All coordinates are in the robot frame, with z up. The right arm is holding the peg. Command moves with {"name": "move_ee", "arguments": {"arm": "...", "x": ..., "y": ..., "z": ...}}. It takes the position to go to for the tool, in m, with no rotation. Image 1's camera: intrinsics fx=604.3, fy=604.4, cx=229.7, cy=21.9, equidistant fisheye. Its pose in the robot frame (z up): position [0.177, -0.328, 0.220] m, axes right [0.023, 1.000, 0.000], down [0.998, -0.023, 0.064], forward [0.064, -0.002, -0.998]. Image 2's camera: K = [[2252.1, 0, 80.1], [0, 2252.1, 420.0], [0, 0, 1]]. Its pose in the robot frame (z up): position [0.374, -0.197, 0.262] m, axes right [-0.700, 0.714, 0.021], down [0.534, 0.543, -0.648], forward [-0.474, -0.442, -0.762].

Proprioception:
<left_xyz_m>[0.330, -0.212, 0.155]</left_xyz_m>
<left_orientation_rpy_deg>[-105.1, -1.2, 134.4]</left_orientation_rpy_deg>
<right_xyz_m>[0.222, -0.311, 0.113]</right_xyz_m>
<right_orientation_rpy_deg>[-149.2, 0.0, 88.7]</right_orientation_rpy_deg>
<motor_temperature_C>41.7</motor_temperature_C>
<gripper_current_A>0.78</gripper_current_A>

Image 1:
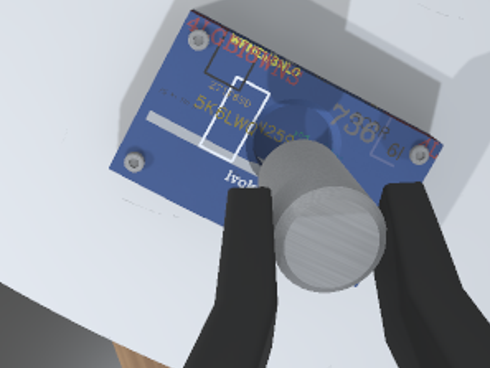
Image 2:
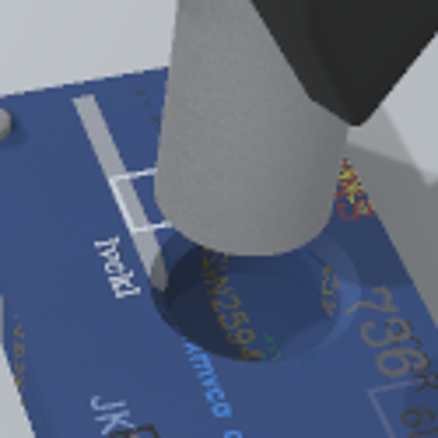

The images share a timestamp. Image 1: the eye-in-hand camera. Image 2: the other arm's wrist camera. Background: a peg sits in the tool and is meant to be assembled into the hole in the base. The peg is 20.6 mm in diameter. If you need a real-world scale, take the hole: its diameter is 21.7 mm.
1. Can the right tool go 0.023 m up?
{"name": "move_ee", "arguments": {"arm": "right", "x": 0.222, "y": -0.311, "z": 0.136}}
